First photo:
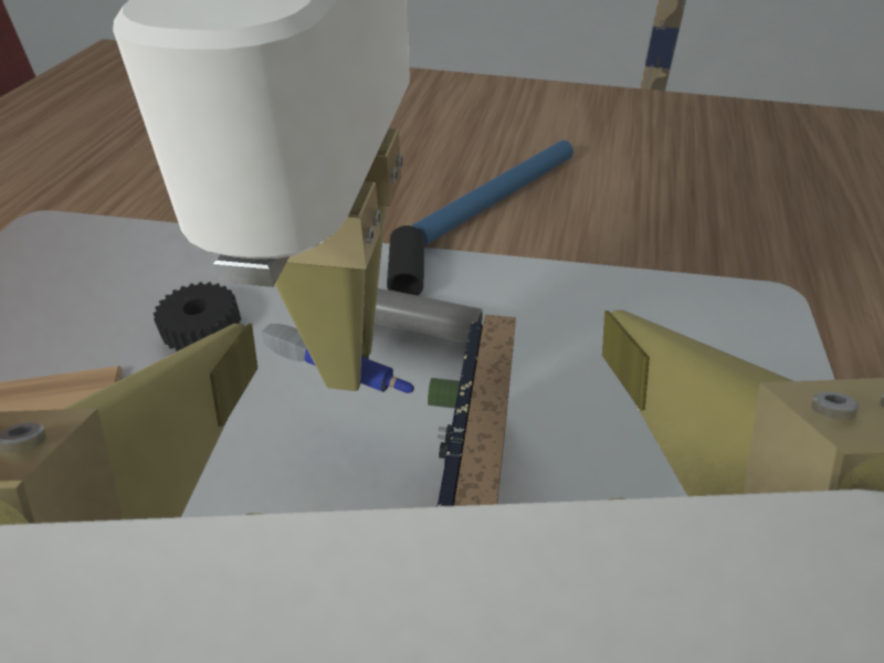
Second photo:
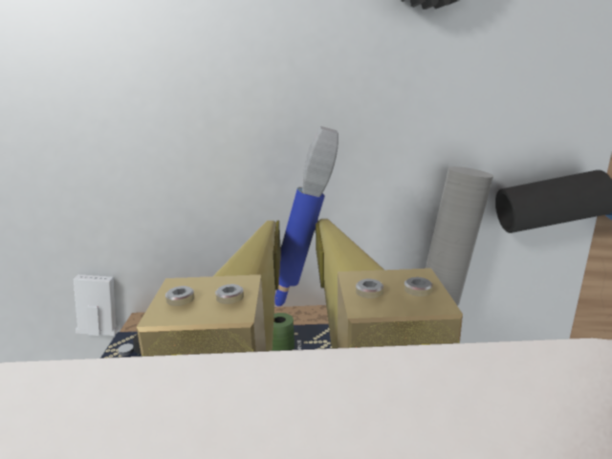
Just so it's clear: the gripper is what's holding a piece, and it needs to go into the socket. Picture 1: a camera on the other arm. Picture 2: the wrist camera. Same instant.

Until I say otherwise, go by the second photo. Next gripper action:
Swing the piece's back end 17° left and 2° away from the camera, pivoting on its tip. Then push it straight in.
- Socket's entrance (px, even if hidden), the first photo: (430, 391)
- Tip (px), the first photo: (412, 389)
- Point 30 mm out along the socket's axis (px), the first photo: (346, 382)
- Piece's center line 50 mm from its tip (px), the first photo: (294, 344)
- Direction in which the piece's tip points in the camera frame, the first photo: [0.90, 0.31, -0.30]
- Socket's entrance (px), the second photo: (279, 319)
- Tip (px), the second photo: (278, 304)
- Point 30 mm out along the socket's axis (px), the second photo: (275, 240)
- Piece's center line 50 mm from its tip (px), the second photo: (317, 169)
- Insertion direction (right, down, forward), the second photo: [0.03, 0.94, 0.34]
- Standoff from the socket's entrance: 6.1 mm
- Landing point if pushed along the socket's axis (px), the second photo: (279, 319)
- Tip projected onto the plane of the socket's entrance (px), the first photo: (430, 391)
